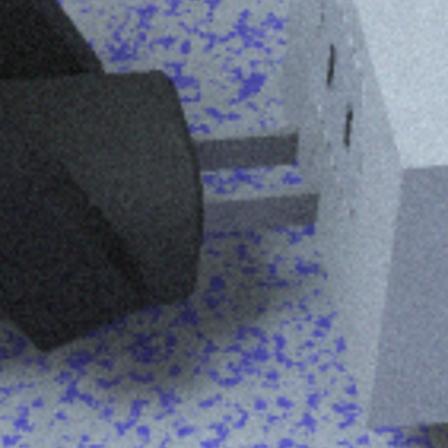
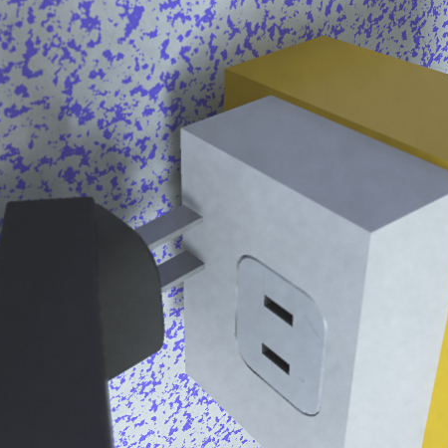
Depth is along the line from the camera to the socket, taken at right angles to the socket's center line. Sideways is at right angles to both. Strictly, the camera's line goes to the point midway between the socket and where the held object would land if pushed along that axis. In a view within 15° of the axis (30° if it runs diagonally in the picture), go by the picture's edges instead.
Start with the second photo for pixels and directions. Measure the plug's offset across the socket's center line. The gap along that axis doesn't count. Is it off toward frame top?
Yes

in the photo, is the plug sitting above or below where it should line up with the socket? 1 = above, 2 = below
1

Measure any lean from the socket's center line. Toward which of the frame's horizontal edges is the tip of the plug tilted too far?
Toward the top edge

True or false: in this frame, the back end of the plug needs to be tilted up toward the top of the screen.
True

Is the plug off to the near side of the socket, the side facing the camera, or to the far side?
far
